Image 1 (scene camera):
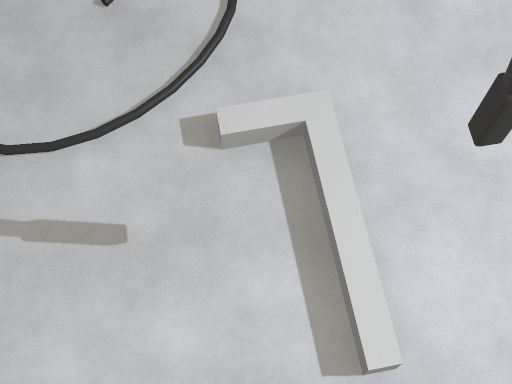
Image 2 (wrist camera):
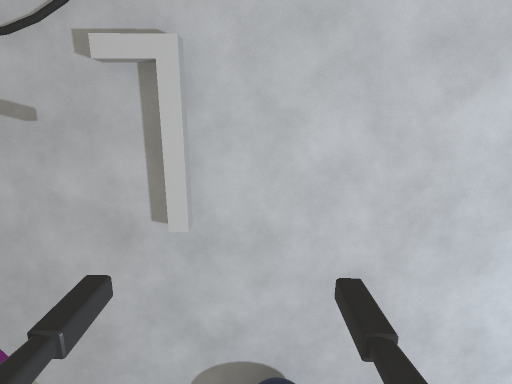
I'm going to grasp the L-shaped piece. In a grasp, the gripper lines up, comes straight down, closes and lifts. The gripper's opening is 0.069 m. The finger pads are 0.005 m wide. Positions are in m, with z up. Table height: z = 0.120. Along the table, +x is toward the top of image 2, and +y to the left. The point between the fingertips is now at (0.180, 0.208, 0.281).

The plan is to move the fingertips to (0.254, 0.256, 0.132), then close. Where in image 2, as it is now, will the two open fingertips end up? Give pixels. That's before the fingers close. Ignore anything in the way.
(126, 81) and (221, 83)

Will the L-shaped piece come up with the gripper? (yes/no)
yes
